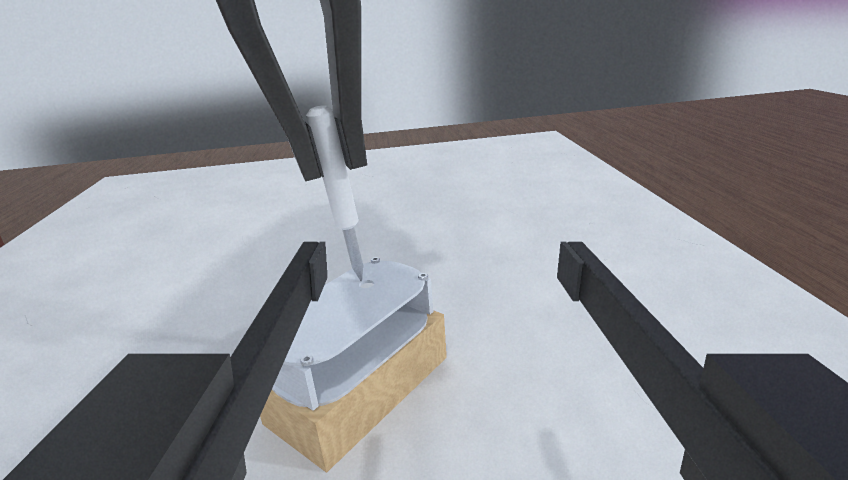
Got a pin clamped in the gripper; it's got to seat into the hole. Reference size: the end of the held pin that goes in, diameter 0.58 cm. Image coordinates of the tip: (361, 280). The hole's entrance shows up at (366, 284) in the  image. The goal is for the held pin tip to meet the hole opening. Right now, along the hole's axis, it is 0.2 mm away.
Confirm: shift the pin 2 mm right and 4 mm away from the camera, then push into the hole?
Not yet. That move goes the wrong way. Swing the pin's top 5 degrees right, pivoting on its tip. Move the pin 2 mm right and 4 mm toward the camera. Then guide it straight in.
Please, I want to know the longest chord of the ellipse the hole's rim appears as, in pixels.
15 px
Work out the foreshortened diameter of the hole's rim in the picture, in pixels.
8 px
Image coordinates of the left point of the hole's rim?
(359, 285)
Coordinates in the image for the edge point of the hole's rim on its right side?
(374, 282)
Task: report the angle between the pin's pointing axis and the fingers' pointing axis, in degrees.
6 degrees
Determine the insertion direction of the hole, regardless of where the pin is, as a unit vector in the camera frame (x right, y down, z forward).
[0.08, 0.90, 0.43]
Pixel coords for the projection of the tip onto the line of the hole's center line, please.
(366, 283)
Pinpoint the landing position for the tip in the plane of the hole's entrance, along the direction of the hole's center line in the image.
(361, 281)
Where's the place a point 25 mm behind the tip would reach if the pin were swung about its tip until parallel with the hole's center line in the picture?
(354, 236)
